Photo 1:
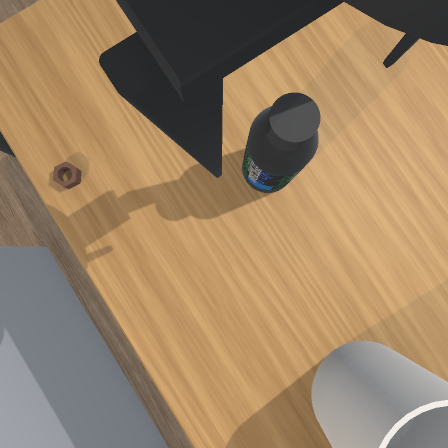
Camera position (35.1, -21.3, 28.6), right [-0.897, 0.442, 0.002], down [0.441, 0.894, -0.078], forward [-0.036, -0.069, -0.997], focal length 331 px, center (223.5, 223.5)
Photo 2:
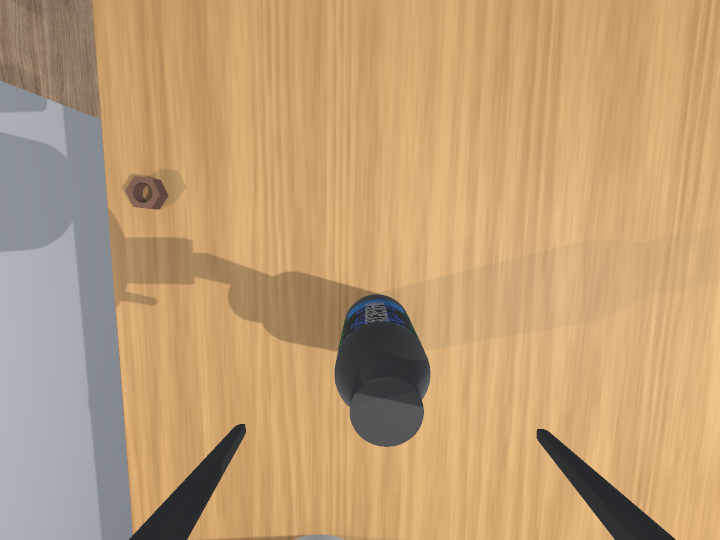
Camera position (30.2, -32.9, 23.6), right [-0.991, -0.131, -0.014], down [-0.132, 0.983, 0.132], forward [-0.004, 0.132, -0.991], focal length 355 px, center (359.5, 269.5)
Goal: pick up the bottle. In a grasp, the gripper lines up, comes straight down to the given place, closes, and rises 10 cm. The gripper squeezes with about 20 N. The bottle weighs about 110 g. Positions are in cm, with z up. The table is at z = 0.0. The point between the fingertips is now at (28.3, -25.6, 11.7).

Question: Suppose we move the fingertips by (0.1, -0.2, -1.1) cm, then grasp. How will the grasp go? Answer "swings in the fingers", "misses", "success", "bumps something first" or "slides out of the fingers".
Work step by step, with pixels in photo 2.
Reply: Open fingertips: (254, 406) and (522, 410)
Their height above the table: 10.5 cm
Way in: clear.
The fingers overlap it by 0.6 cm from their tips.
Width at the pads: 2.7 cm
Once gripped, the pads press on it head-on.
Weight: about 110 g
Center of mass: (379, 352), 0.3 cm horizontally from the middle of where it's gripped
The pads can hold that.
Answer: success
